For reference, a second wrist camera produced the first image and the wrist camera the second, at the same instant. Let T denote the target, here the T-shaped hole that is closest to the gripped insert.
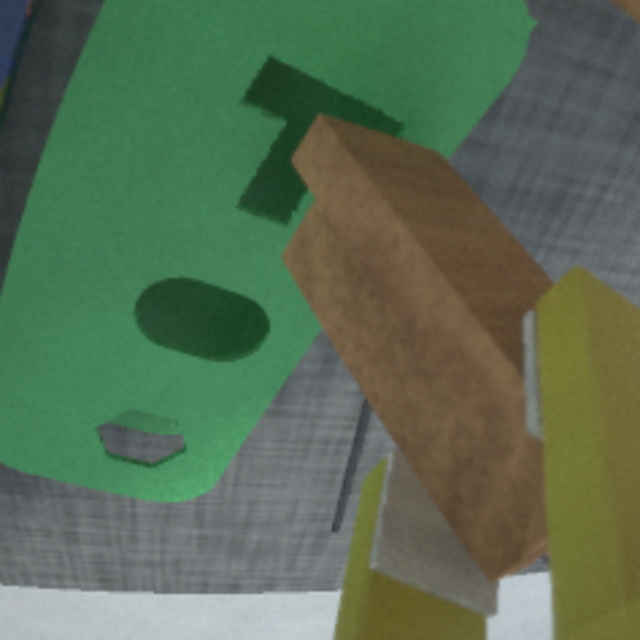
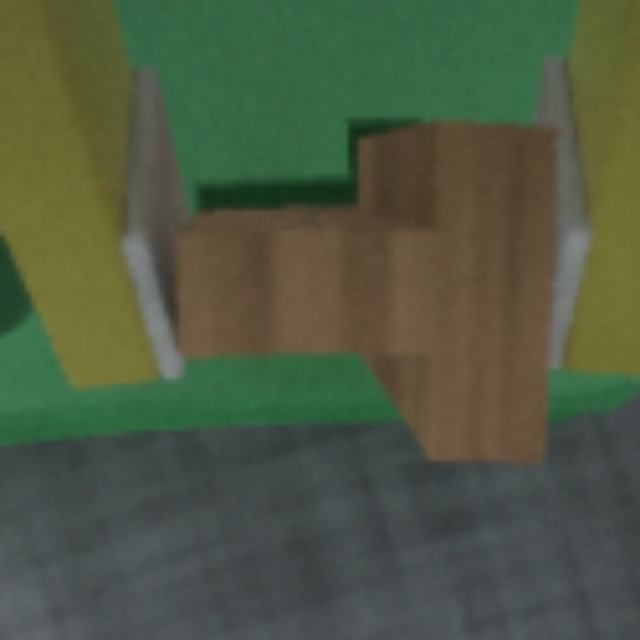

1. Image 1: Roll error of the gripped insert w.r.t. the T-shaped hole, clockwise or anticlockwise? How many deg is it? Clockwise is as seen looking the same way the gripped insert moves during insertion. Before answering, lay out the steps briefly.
Across its tip, its midline runs from (302, 259) to (383, 133)
Matched to the T-shaped hole, that would run from (302, 259) to (383, 133)
So it's rolled about 0°
Answer: 0°
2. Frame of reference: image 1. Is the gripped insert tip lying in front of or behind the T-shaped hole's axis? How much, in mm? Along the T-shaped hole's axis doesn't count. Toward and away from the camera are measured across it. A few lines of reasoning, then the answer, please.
Image 1: tip at (340, 198), T-shaped hole at (299, 156)
Image 2: tip at (315, 246), T-shaped hole at (312, 214)
Let g be the gap along the axis, d the offset away from image 1's camera, and s the offset to the right in image 1
s ≈ 5.2 mm
In image 1 it looks 7.2 mm out along the axis: 0.51 g + 0.86 d - 0.04 s = 7.2
In image 2 it looks -3.7 mm out along the axis: 0.33 g - 0.61 d - 0.72 s = -3.7
Solving: g = 7.7 mm, d = 4.1 mm
Answer: 4.1 mm behind
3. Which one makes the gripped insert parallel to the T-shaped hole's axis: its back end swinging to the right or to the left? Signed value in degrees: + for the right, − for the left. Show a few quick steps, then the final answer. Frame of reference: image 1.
Tip at (340, 198)
50 mm back along its center line: (535, 465)
If it were straight, that would be at (407, 479)
The difference has a component of 139.2 px to the right
At about 9.08 px/mm, that's 139.2 / 9.08 = 15.3 mm
Its back end leans asin(15.3 / 50) = 18° that way, so its tip points to the left
Answer: -18
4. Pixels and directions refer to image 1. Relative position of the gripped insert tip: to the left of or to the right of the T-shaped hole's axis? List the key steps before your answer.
Tip at (340, 198), T-shaped hole at (299, 156)
Gap along the axis ≈ 7.7 mm
Pushed straight in, it lands at (335, 172)
Its miss has a component of 32.8 px to the right
Scale that way ≈ 6.27 px/mm
Offset = 32.8 / 6.27 = 5.2 mm
Answer: Right
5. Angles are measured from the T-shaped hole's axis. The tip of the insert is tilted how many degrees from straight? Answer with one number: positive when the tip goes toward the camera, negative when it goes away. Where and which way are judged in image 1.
+11°
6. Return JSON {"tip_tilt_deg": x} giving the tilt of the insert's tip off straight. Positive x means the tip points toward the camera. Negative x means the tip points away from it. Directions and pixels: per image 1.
{"tip_tilt_deg": 11}
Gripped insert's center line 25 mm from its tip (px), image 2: (332, 260)
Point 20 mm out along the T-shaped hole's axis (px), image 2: (313, 153)
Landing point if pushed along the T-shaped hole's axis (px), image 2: (315, 265)
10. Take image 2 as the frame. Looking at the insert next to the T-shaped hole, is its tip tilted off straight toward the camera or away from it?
Its tip is tilted off away from the camera.
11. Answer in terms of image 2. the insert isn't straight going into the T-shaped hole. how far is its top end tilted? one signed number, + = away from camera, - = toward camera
-21°
